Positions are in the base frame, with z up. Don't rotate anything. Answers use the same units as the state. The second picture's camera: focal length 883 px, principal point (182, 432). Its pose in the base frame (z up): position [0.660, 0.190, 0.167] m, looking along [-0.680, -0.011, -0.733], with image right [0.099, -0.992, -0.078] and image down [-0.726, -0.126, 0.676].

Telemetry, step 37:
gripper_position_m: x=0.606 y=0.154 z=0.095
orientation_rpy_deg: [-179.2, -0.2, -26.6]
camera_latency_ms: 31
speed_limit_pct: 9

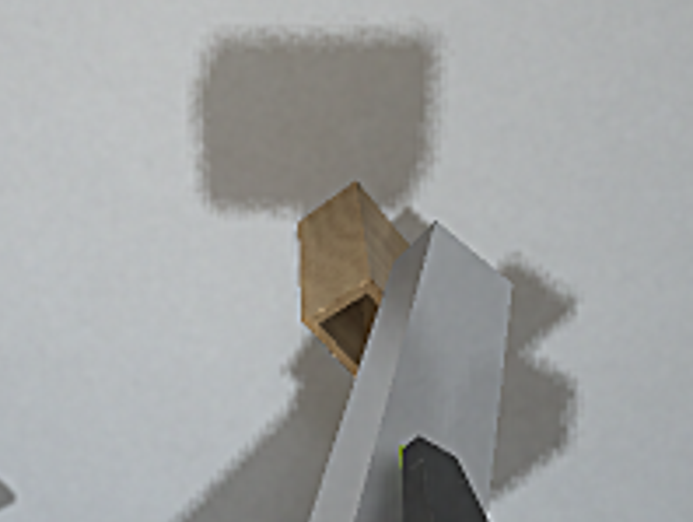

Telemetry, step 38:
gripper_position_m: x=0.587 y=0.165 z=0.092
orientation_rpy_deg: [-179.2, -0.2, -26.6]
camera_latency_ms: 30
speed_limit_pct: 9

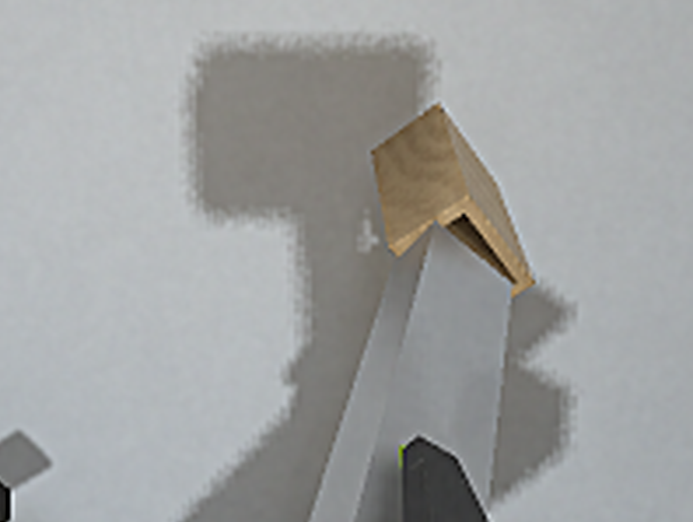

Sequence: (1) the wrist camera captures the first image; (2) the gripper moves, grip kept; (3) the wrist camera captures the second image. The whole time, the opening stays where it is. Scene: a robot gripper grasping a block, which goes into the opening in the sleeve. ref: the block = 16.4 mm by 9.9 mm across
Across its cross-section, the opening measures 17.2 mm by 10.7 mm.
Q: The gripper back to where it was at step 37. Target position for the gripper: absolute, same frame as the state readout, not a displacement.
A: x=0.606 y=0.154 z=0.095
